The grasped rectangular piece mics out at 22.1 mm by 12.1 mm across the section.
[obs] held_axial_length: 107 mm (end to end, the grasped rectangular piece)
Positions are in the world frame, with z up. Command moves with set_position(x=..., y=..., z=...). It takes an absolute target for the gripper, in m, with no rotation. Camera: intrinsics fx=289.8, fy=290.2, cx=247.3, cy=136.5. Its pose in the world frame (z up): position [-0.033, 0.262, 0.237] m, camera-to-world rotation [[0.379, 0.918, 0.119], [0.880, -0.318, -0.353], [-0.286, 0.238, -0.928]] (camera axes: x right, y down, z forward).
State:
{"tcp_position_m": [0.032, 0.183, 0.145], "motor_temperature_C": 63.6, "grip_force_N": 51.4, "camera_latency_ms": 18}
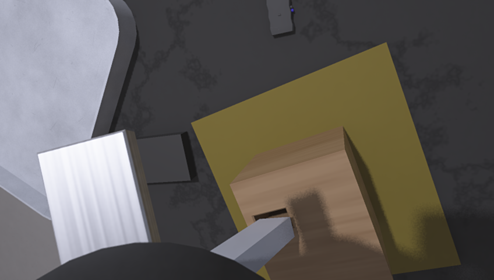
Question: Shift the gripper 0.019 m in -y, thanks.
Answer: set_position(x=0.032, y=0.164, z=0.145)

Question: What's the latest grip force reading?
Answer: 51.4 N
